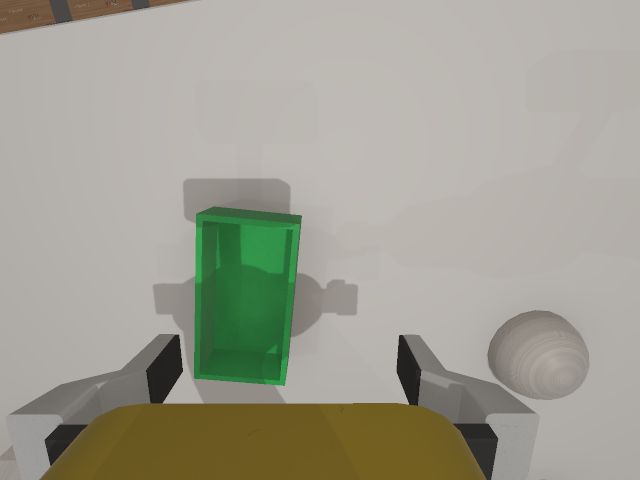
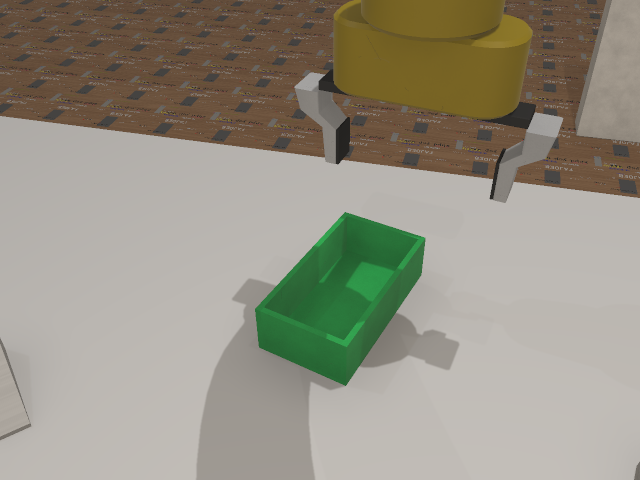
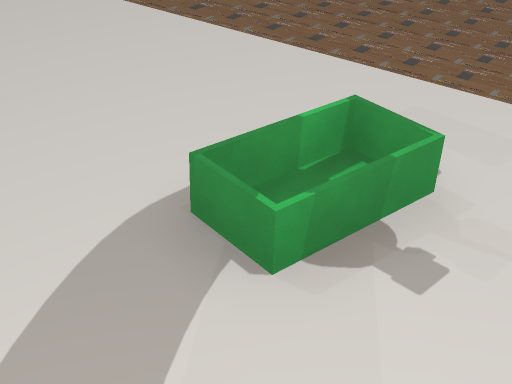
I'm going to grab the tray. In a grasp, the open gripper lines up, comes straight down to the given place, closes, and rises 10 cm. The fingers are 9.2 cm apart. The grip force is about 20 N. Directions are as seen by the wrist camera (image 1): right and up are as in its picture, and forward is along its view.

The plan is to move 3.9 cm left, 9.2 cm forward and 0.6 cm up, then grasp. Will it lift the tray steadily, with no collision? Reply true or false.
true
